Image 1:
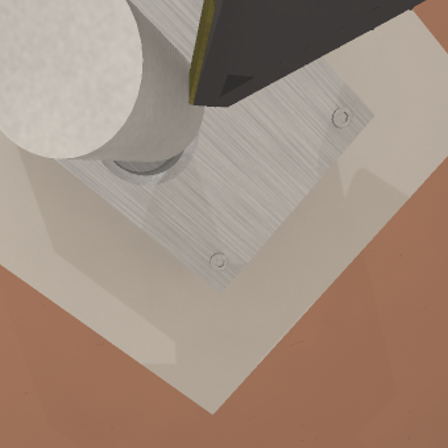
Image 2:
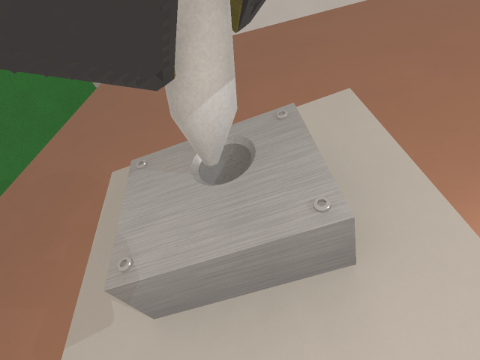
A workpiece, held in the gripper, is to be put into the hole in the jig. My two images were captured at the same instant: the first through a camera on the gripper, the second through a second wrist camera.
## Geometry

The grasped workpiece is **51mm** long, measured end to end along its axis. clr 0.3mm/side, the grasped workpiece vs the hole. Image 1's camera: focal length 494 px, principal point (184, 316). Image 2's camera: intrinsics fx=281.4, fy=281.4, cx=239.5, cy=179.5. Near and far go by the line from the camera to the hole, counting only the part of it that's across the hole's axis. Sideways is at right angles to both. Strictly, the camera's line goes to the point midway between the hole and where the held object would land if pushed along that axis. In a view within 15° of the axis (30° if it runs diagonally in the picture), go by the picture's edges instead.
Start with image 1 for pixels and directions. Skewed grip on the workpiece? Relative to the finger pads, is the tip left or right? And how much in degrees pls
Right, 19 deg

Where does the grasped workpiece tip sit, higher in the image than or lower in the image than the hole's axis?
Higher

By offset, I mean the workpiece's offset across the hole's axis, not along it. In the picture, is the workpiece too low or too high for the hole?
It's too high in the picture.

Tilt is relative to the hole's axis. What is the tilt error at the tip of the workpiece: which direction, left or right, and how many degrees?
Right, 19°

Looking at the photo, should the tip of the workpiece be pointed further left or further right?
It should be pointed further left.

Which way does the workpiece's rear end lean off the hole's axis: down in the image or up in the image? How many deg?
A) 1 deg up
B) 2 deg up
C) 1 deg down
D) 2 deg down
B
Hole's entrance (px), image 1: (145, 129)
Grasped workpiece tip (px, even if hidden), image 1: (173, 114)
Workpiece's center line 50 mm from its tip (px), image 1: (61, 65)
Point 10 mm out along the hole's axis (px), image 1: (148, 127)
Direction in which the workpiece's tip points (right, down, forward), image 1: [0.20, -0.28, 0.94]
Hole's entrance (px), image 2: (222, 158)
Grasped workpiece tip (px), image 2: (211, 161)
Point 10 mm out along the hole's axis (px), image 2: (210, 135)
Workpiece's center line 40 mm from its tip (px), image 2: (190, 5)
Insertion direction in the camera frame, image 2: [0.31, 0.64, 0.70]
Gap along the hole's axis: 5 mm
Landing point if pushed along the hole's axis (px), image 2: (216, 172)
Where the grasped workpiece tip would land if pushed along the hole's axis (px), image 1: (170, 116)

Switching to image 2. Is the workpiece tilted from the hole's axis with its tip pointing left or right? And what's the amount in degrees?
Left, 18 deg

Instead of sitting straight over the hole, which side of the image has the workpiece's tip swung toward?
Left
